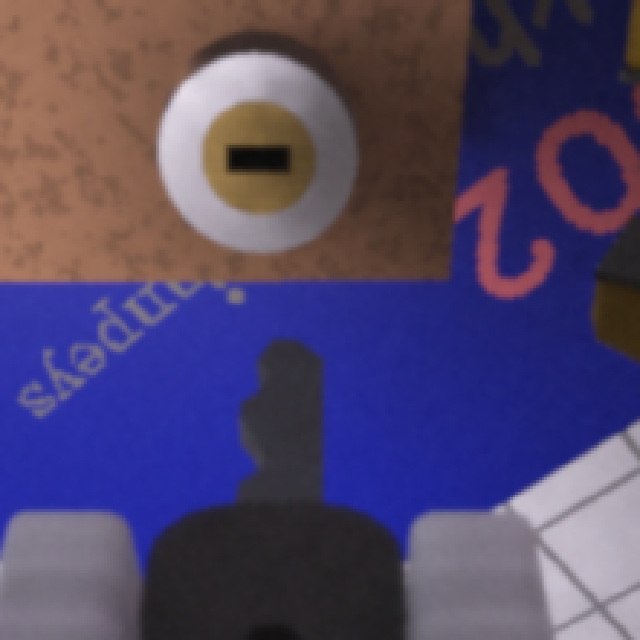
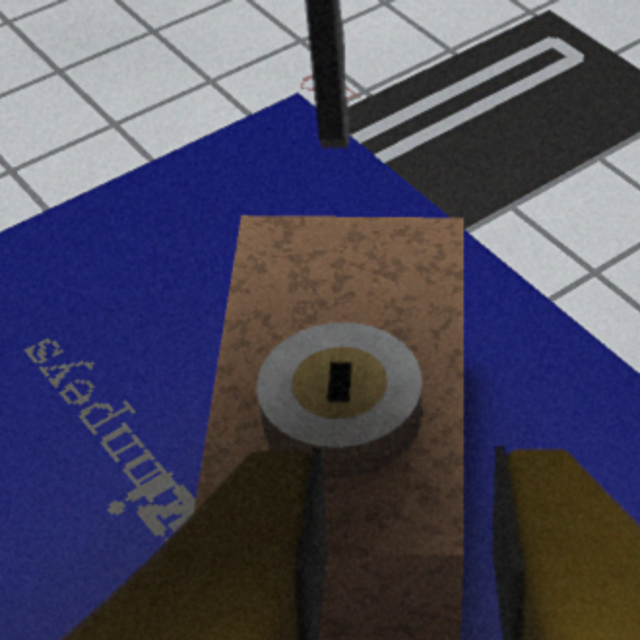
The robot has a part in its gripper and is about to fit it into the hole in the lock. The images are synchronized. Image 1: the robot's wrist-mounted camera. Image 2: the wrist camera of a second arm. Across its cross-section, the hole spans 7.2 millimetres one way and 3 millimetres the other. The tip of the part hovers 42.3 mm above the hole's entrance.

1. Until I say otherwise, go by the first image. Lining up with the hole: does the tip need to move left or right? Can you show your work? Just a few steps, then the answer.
Tip at (285, 352), hole at (258, 159)
Gap along the axis ≈ 42.3 mm
Pushed straight in, it lands at (292, 138)
Its miss has a component of 33.1 px right
Scale that way ≈ 9.08 px/mm
Offset = 33.1 / 9.08 = 3.6 mm
=> left
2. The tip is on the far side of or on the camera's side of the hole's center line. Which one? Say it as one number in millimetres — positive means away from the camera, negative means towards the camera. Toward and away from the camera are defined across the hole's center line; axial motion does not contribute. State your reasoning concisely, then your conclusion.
The first image: tip at (285, 352), hole at (258, 159)
The second image: tip at (335, 142), hole at (339, 382)
Let g be the gap along the axis, d the offset away from the first image's camera, and s the offset to the right in the first image
s ≈ 3.6 mm
In the first image it looks 15.0 mm out along the axis: 0.41 g + 0.91 d - 0.03 s = 15.0
In the second image it looks 24.9 mm out along the axis: 0.66 g + 0.16 d - 0.73 s = 24.9
Solving: g = 42.3 mm, d = -2.5 mm
=> -2.5
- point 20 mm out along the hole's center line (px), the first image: (251, 249)
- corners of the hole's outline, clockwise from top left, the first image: (225, 145), (290, 145), (291, 172), (226, 173)
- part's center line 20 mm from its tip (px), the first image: (279, 500)
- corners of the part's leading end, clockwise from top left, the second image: (323, 136), (349, 136), (348, 148), (322, 148)
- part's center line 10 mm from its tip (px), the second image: (328, 58)
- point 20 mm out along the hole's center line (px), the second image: (329, 272)
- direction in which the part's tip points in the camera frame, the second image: [0.01, 0.61, 0.79]
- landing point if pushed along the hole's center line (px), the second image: (355, 404)
